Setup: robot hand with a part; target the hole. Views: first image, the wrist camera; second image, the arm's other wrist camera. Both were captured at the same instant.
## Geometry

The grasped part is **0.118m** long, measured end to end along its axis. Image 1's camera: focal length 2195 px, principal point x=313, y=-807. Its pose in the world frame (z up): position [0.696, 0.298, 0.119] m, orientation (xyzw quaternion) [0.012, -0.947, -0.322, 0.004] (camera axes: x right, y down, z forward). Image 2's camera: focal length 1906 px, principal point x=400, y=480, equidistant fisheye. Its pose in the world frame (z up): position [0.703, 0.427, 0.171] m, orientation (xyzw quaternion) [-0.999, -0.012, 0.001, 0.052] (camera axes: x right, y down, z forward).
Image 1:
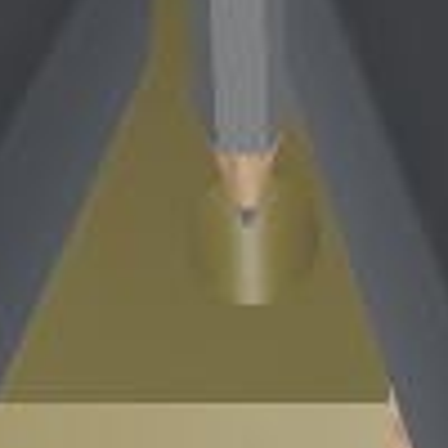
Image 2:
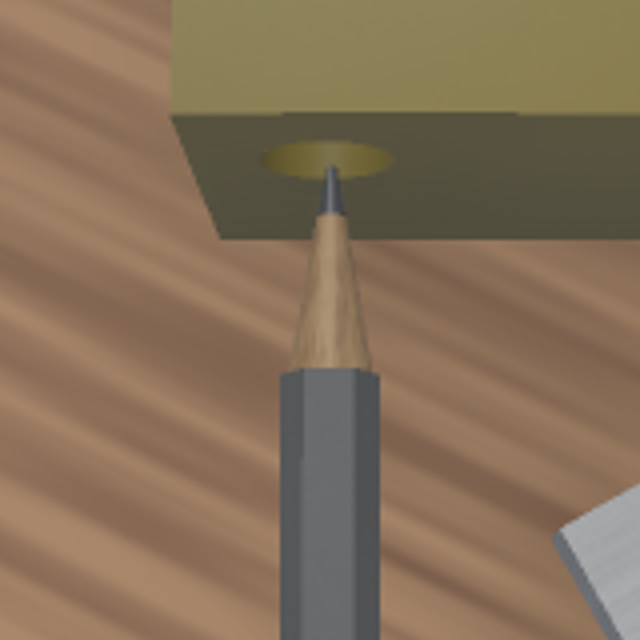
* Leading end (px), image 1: x=248, y=221
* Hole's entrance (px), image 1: x=252, y=237
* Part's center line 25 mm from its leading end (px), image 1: x=241, y=42
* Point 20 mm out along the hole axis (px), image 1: x=248, y=97
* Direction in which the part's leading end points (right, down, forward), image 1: [0.00, 0.79, 0.61]
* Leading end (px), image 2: x=331, y=166
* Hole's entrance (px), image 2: x=325, y=160
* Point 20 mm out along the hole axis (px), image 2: x=324, y=427
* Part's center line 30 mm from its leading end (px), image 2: x=329, y=568
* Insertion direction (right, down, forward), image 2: [0.00, -0.99, 0.10]
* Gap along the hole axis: 0.1 mm
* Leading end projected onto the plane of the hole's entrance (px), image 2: x=331, y=164
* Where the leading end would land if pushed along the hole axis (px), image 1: x=248, y=222
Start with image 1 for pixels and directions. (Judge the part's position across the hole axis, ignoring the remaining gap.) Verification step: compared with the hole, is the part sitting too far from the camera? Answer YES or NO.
YES
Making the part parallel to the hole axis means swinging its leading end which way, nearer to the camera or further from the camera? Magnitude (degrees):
0 degrees
